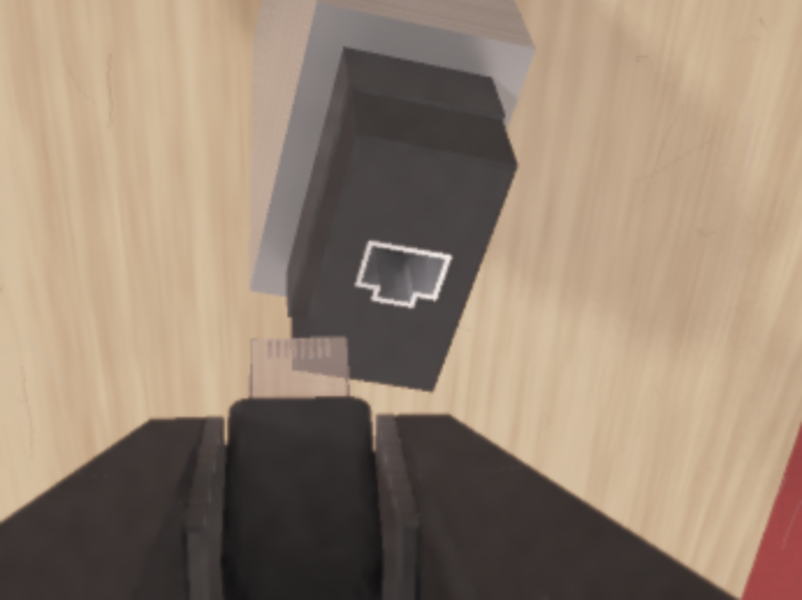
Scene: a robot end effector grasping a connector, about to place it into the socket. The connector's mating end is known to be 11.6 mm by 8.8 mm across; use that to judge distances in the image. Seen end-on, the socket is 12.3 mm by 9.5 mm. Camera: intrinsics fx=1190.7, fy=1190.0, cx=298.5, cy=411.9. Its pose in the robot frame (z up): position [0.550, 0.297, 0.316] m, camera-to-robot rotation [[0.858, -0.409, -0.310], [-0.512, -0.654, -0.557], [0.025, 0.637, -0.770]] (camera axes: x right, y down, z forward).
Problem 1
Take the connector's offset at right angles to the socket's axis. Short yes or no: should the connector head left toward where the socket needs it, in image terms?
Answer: No

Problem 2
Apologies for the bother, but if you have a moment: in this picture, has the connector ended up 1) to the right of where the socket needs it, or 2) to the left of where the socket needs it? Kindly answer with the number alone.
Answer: 2

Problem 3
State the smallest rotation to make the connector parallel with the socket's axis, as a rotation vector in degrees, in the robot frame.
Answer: [-2, 2, 0]

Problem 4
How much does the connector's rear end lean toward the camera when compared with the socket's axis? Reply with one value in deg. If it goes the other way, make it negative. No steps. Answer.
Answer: -3

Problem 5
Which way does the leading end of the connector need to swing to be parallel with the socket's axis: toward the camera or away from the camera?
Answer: Away

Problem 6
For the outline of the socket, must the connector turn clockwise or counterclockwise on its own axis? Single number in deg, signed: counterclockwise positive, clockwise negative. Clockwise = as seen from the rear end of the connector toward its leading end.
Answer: -13

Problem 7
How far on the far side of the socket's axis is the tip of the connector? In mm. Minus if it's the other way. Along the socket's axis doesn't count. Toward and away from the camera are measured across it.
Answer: -18.6

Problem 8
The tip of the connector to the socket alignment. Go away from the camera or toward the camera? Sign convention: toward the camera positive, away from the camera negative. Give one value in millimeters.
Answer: -18.6

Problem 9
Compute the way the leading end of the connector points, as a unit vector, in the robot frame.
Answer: [0.04, 0.04, -1.00]

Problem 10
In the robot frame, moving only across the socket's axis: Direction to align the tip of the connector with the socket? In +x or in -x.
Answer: +x
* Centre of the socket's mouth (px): (403, 270)
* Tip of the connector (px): (298, 357)
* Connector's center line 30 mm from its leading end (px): (301, 540)
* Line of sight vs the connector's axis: 40°
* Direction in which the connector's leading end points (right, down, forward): [-0.01, -0.67, 0.74]
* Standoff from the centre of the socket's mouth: 44.8 mm
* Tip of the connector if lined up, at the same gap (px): (434, 455)
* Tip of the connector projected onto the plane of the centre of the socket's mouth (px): (291, 180)
